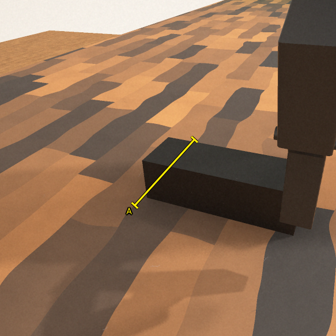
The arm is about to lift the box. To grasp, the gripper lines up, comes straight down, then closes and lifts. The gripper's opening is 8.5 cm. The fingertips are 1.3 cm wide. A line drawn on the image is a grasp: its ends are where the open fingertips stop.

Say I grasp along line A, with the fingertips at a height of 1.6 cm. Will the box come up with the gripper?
Yes.
